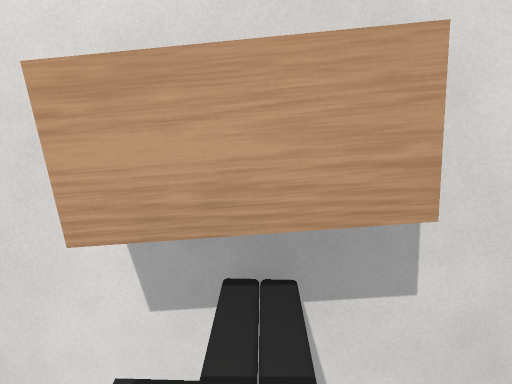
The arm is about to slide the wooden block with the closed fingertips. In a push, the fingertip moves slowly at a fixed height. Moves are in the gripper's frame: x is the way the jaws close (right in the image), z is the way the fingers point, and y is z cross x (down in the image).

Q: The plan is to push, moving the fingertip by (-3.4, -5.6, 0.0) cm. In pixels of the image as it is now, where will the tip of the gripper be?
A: (117, 102)

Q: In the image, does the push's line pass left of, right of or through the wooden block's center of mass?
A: Left of it

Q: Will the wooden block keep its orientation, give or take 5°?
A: No.

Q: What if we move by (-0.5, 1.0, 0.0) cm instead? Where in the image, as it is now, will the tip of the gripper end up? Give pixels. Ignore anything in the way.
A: (241, 344)
